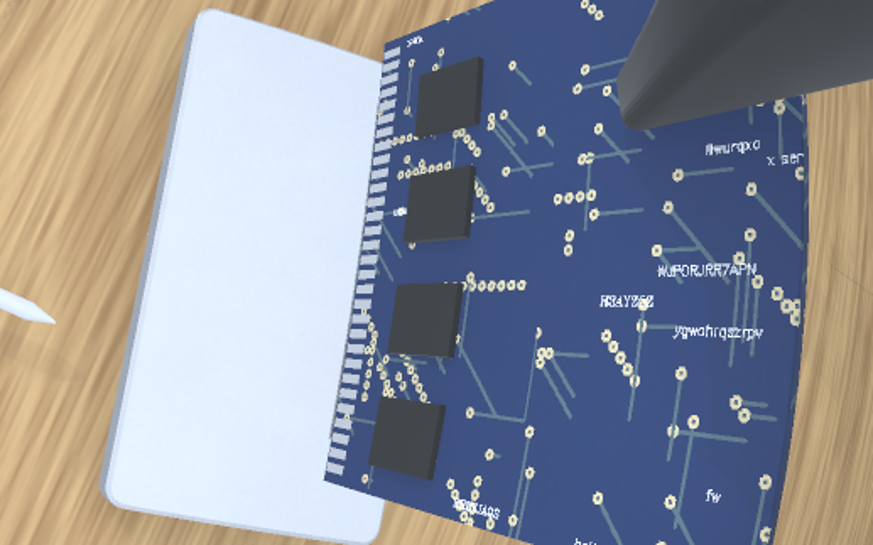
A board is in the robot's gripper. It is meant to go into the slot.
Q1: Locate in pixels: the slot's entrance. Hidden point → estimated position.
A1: (364, 264)
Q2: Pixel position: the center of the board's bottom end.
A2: (364, 254)
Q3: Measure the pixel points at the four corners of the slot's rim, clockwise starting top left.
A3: (378, 105), (388, 109), (341, 436), (330, 434)
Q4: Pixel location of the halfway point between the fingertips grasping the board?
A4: (652, 335)
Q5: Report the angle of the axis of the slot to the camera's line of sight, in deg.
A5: 29 degrees
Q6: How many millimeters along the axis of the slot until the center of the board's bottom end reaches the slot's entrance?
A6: 31.2 mm
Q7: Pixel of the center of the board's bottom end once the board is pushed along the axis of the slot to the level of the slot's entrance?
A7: (280, 283)
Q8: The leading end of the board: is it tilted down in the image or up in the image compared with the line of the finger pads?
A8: up
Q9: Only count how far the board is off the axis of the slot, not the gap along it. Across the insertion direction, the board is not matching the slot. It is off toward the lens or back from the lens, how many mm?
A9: Toward the lens, 16.8 mm.
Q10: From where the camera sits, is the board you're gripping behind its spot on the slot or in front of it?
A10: In front
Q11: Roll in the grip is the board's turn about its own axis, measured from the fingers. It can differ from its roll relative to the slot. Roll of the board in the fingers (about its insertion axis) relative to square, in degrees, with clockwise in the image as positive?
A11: 11°
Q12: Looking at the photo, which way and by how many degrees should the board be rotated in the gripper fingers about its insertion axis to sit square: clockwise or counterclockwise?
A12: counterclockwise, 11°
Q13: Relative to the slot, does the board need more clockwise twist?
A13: Yes.
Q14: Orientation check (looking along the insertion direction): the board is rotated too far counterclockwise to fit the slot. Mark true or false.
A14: True
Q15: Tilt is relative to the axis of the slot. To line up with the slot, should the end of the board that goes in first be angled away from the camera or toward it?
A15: away
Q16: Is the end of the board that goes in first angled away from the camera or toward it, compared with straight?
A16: toward
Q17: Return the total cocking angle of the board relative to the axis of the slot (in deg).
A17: 12 degrees
